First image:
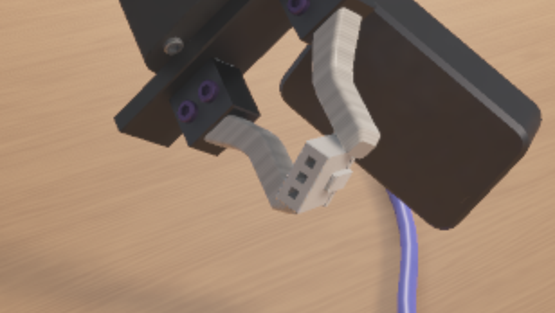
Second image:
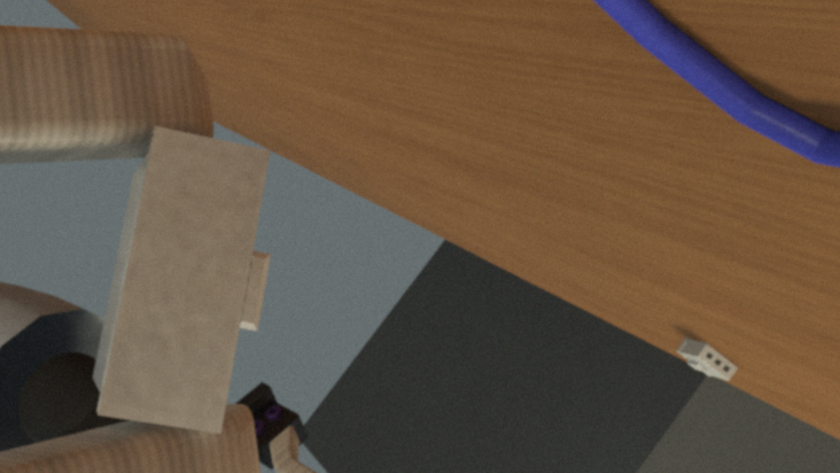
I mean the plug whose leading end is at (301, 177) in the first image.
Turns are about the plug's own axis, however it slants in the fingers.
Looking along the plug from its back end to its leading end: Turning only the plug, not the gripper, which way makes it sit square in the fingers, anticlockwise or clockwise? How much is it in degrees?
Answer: Anticlockwise, 18 deg
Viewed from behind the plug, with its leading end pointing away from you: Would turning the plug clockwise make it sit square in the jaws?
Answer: No
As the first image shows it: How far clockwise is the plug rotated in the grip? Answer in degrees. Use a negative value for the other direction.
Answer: -18
